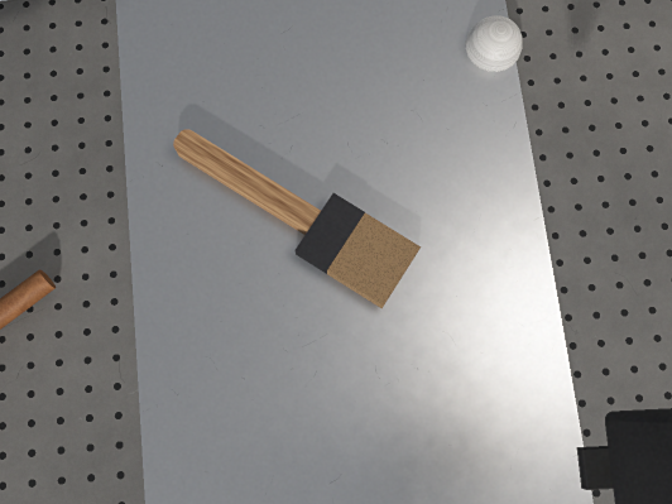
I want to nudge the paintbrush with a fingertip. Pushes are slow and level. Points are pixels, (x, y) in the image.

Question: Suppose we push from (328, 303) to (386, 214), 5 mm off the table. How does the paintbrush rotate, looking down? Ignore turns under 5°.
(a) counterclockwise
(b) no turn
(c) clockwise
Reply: a
